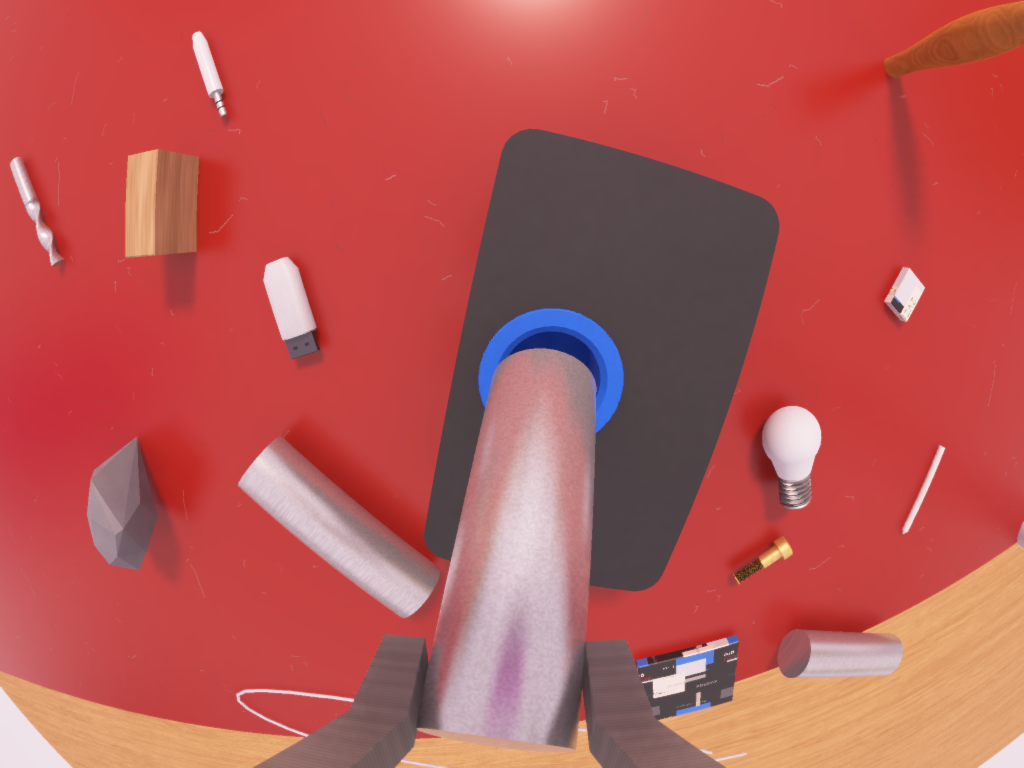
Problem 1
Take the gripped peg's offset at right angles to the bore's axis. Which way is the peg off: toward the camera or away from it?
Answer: Toward the camera, 0.7 mm.
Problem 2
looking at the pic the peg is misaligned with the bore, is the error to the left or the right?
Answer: to the left
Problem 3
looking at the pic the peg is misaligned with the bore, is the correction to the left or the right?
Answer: to the right
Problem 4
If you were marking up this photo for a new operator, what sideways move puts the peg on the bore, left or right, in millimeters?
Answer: Right, 2.8 mm
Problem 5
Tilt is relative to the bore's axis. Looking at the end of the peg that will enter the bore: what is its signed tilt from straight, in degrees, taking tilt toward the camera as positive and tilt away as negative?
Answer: 27°
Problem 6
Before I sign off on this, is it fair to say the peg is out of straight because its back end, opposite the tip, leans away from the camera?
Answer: Yes
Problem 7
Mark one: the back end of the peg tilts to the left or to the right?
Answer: left
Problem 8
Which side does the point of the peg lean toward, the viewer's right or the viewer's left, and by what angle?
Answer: The viewer's right, 12°
